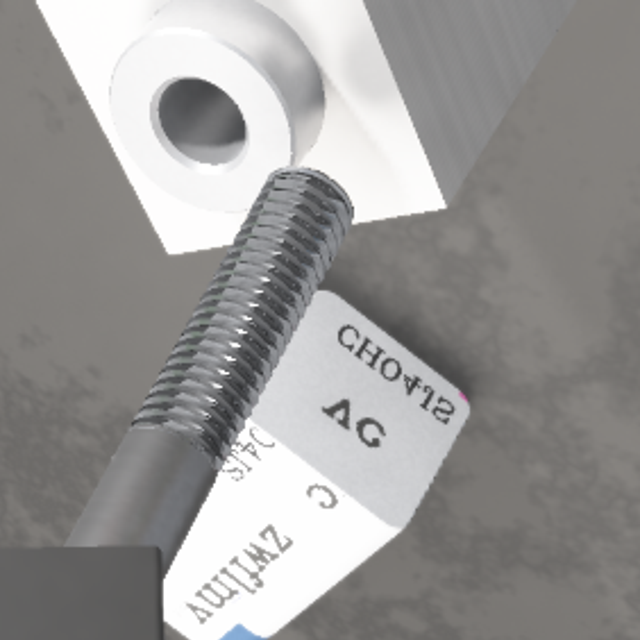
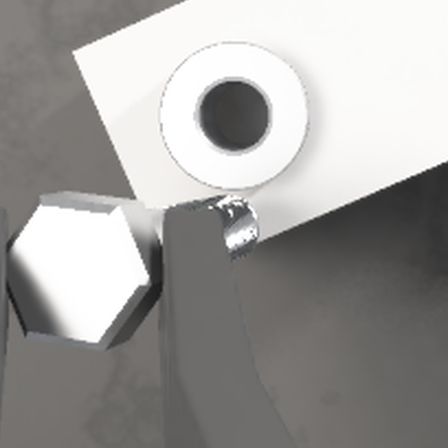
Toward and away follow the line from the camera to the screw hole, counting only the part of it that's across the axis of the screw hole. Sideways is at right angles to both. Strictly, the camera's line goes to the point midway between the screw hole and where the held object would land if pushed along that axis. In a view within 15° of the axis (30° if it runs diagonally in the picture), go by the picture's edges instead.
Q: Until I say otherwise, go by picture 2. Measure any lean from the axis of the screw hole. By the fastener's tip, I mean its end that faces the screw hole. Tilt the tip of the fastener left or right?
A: Left
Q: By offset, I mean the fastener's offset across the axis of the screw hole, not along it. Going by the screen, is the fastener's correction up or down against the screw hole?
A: The correction is up on the screen.
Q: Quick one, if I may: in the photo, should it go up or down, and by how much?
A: Up, 16.1 mm
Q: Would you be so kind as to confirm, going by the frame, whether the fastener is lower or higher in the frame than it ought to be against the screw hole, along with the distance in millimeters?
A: Lower, 16.1 mm
